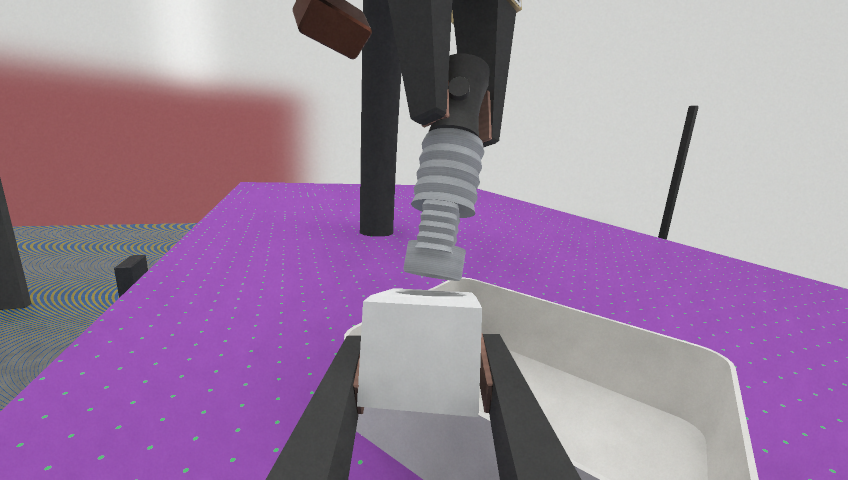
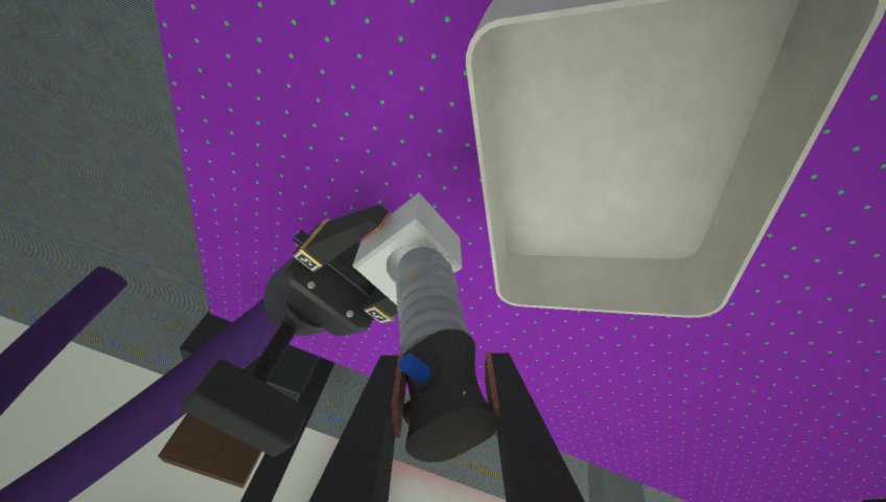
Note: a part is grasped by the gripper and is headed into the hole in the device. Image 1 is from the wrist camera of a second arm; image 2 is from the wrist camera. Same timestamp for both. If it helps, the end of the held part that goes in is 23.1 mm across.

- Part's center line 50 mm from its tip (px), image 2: [435, 343]
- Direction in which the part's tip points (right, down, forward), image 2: [-0.15, -0.54, 0.83]
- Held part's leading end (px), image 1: [431, 276]
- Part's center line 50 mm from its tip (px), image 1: [451, 156]
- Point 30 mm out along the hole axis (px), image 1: [434, 212]
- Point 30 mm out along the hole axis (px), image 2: [407, 306]

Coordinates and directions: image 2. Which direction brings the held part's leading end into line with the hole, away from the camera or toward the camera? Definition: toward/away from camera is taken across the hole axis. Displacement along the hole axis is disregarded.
Away

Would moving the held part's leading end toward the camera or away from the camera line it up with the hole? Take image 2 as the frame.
Away

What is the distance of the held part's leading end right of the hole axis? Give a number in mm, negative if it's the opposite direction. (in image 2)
4.9

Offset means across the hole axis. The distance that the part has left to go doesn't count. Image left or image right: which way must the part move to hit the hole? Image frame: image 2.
Image left
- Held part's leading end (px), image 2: [421, 265]
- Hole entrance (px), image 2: [411, 267]
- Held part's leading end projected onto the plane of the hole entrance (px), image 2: [422, 259]
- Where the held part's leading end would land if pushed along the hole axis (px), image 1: [431, 291]
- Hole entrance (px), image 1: [430, 293]
